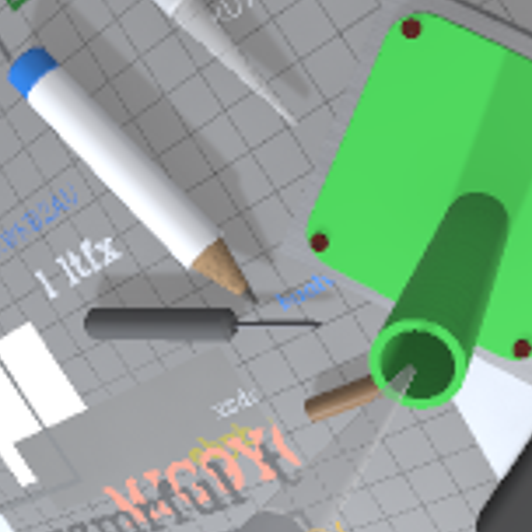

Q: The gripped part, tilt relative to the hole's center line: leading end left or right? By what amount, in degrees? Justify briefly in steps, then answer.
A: Leading end at [409, 370]
30 mm back along its center line: [337, 467]
If it were straight, that would be at [364, 465]
The difference has a component of 23.5 px left
At about 6.93 px/mm, that's 23.5 / 6.93 = 3.4 mm
Its tail end leans asin(3.4 / 30) = 7° that way, so its leading end points right
=> 7° right
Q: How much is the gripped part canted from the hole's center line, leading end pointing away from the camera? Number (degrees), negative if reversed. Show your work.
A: Leading end at [409, 370]
30 mm back along its center line: [337, 467]
If it were straight, that would be at [364, 465]
The difference has a component of 14.6 px farther from the camera
At about 5.59 px/mm, that's 14.6 / 5.59 = 2.6 mm
Its tail end leans asin(2.6 / 30) = 5° that way, so its leading end points closer to the camera
=> -5
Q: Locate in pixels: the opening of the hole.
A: [417, 365]
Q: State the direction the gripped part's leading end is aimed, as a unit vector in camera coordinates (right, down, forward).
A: [0.55, -0.31, 0.78]
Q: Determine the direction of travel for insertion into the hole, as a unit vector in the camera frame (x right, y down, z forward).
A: [0.43, -0.28, 0.86]
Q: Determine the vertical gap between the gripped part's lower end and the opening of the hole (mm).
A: 1.5
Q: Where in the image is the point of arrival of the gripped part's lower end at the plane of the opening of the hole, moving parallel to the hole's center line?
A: [411, 366]
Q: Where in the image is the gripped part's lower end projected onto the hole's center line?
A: [415, 369]
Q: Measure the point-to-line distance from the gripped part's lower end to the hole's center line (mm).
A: 1.1
